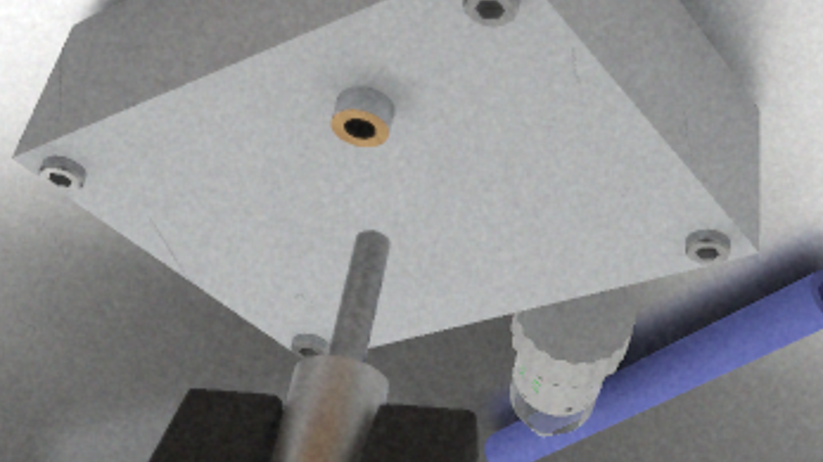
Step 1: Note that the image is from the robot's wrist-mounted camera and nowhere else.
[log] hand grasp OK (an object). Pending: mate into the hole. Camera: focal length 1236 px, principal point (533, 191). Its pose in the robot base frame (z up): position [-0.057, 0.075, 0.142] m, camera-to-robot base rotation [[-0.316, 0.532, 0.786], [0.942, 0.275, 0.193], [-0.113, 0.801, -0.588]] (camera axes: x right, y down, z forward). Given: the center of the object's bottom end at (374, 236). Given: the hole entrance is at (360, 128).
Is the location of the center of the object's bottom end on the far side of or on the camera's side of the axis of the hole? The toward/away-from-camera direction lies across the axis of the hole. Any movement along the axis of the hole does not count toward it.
Camera's side
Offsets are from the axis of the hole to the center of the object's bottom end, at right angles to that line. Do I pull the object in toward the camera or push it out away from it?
Push it out away from the camera, 10 mm.
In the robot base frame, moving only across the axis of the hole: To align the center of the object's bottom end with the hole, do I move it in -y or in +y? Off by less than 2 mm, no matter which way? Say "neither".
-y
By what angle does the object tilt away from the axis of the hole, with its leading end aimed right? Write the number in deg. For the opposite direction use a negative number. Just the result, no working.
0
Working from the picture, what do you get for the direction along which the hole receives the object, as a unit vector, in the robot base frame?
[0.00, 0.00, -1.00]
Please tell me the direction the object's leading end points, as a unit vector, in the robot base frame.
[0.00, 0.00, -1.00]
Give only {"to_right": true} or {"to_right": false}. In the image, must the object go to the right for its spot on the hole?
{"to_right": false}
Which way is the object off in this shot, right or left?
It's off to the right.
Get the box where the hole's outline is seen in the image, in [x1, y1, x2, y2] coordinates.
[343, 118, 376, 139]
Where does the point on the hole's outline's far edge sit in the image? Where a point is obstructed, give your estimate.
(358, 138)
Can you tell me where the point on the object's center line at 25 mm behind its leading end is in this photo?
(327, 440)
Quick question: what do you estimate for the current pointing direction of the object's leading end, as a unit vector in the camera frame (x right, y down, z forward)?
[0.11, -0.80, 0.59]
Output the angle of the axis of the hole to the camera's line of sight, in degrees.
53°
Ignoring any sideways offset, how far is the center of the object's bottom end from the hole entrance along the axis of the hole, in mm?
22 mm
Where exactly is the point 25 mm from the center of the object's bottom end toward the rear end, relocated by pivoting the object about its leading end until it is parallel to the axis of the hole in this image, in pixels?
(327, 440)
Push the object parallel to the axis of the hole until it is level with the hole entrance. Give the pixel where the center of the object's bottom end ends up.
(408, 89)
